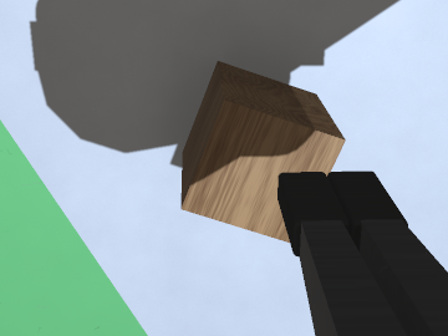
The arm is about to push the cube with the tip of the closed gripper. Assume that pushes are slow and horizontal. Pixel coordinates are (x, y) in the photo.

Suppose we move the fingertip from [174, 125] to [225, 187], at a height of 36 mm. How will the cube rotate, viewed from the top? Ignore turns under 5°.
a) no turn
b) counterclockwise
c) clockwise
b
